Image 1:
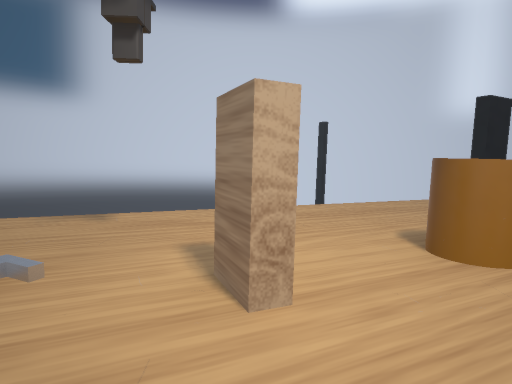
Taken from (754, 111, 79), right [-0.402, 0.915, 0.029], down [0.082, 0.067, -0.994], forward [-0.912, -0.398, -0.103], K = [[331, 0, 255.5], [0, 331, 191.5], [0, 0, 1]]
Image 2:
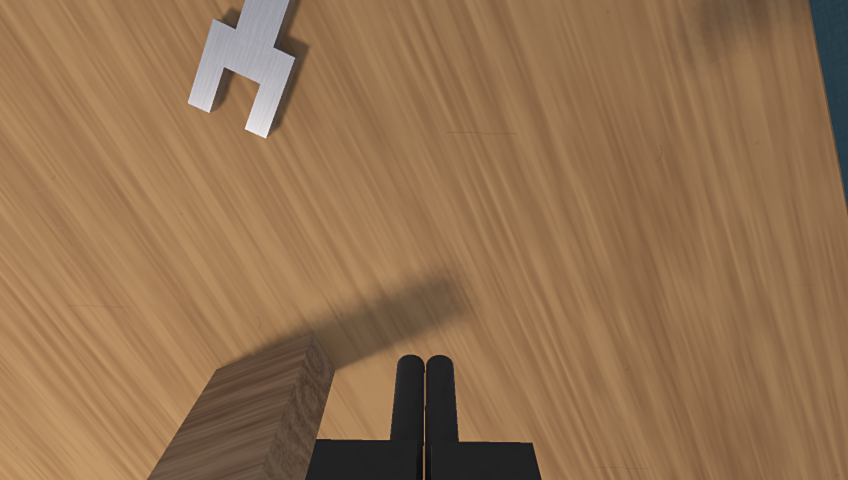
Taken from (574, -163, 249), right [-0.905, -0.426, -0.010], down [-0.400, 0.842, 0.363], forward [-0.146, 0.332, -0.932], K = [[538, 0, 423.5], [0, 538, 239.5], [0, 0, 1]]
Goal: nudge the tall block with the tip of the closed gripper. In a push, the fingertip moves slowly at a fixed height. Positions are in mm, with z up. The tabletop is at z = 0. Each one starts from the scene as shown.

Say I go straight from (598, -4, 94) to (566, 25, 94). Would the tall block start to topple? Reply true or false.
true

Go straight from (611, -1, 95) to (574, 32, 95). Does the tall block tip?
Yes
